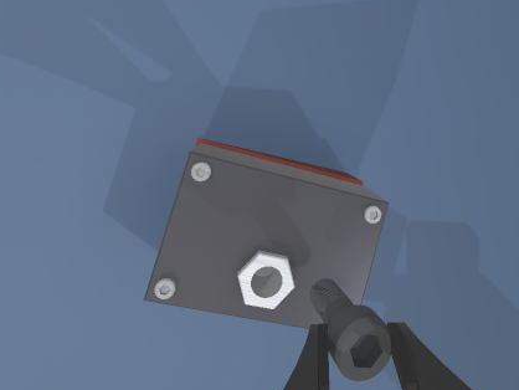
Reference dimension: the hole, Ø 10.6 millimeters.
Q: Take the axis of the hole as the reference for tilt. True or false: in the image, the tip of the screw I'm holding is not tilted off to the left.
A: False
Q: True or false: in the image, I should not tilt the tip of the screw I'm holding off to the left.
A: True
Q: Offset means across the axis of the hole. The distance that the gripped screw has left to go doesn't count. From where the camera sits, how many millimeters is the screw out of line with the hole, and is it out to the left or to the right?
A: 16 mm, to the right
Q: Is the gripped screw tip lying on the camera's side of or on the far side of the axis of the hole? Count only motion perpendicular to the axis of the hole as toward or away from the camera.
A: Far side
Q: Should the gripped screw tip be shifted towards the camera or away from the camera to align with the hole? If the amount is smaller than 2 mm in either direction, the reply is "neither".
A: Towards
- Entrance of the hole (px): [266, 282]
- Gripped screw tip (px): [323, 292]
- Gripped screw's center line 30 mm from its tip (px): [359, 341]
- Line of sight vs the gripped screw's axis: 29.1°
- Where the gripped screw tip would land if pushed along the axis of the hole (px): [318, 282]
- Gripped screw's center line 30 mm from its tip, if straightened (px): [347, 343]
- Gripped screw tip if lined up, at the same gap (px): [268, 292]
